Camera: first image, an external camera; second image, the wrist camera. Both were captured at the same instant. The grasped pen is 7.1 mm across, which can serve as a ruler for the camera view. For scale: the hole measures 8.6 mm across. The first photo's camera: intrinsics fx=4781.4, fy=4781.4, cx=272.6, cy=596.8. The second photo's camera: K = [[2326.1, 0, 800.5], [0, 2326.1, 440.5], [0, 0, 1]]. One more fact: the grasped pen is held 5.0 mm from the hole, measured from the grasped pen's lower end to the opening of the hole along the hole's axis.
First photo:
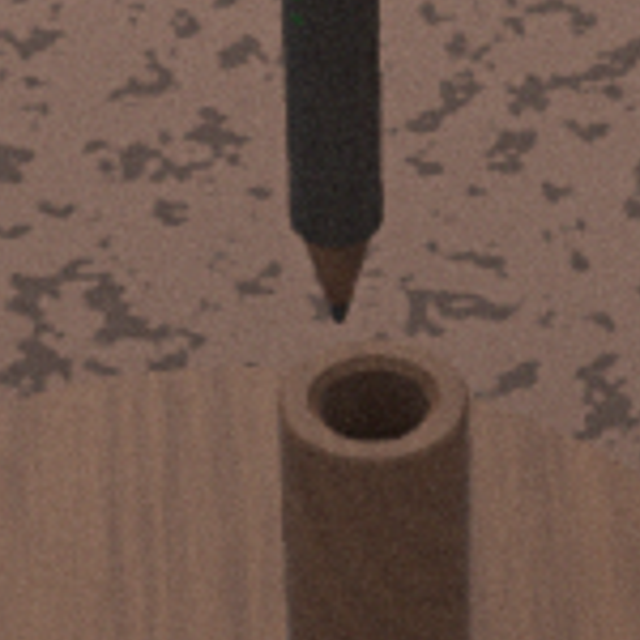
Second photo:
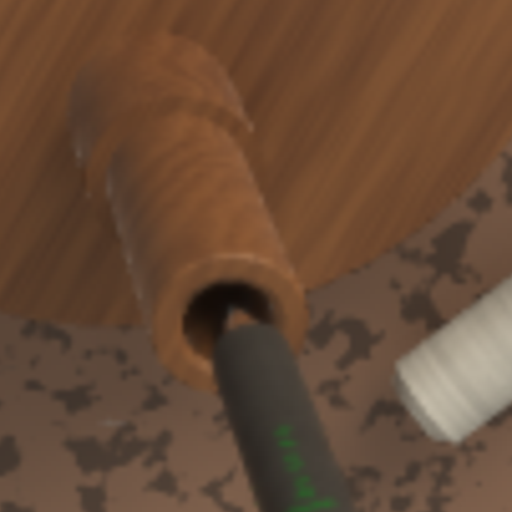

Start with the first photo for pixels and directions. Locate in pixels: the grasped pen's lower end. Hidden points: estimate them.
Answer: [339, 322]
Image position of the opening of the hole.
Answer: [373, 398]
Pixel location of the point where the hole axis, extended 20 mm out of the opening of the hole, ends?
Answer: [368, 190]
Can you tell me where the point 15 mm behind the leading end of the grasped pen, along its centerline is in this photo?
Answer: [334, 165]
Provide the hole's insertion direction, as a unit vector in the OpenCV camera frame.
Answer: [0.03, 0.73, 0.68]
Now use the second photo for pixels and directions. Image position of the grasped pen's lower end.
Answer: [233, 310]
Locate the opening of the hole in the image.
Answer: [230, 326]
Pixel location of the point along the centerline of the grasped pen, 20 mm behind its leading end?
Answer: [270, 410]
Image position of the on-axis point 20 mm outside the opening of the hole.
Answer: [265, 424]
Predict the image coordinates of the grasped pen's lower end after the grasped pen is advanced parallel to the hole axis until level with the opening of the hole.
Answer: [225, 288]
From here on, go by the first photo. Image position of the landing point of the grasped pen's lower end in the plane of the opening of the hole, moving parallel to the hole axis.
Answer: [340, 372]
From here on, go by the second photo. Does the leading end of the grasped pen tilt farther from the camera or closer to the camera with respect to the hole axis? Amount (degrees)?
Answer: 0°
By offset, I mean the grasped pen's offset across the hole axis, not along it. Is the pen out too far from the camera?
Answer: No
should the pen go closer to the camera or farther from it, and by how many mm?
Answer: farther from the camera, 3.9 mm
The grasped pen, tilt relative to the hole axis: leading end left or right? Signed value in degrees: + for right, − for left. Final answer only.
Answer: 0
